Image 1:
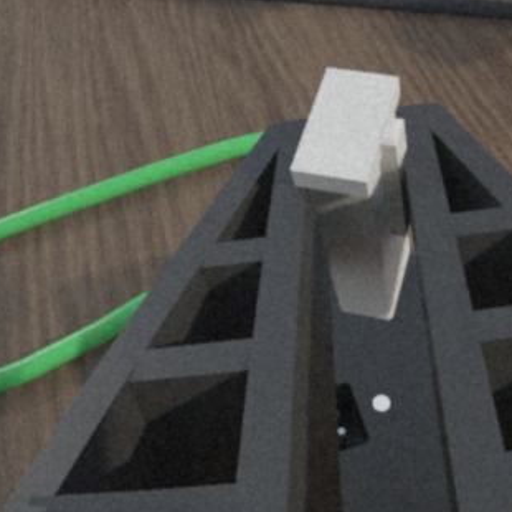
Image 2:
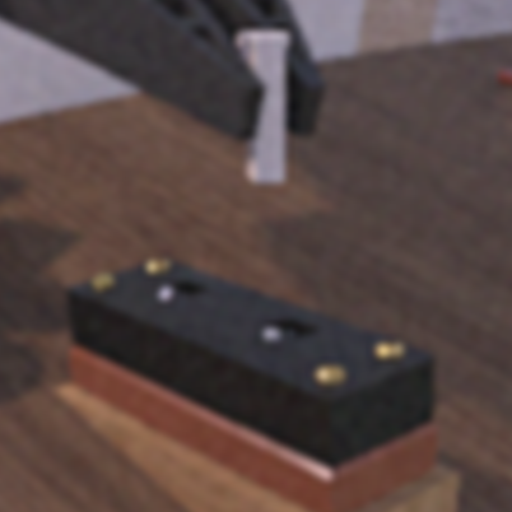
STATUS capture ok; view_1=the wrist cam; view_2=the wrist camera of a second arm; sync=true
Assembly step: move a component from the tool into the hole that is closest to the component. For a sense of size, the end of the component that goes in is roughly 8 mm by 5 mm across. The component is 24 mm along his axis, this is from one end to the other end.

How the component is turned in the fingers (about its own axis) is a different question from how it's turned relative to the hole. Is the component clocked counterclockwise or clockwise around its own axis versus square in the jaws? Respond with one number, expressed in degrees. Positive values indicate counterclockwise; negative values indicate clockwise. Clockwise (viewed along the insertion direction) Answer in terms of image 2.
-19.3

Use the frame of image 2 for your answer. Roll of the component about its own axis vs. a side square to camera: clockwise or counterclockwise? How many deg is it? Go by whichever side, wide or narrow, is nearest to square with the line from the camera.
Can't tell exactly from this view: somewhere between 27.0° clockwise and 18.0° counterclockwise. A closer look or another angle would help.

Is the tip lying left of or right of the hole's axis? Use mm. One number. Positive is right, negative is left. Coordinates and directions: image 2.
-4.1

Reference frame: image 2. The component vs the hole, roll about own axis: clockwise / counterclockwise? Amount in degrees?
Clockwise, 32.4°

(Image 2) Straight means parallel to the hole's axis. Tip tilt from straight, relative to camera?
4.8° toward the camera.

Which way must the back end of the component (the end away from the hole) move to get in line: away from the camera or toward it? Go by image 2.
Toward it

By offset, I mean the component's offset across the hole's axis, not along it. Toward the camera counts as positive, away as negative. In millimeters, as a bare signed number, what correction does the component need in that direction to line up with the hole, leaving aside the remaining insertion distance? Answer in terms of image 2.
-4.5

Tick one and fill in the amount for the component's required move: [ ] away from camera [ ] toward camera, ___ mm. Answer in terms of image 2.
Away from camera, 4.5 mm

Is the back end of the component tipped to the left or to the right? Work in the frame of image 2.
right

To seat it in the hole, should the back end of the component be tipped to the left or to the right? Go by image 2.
left
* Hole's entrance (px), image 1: (337, 417)
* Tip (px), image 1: (376, 279)
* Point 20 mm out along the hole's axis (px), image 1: (324, 343)
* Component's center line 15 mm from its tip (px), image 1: (359, 193)
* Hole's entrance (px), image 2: (294, 327)
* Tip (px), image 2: (266, 179)
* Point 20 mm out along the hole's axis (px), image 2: (291, 219)
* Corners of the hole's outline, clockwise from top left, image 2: (266, 325), (289, 317), (322, 329), (299, 338)
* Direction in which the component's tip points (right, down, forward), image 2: [0.01, 0.93, 0.37]
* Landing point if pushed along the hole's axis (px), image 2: (271, 337)
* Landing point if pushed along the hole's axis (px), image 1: (382, 398)
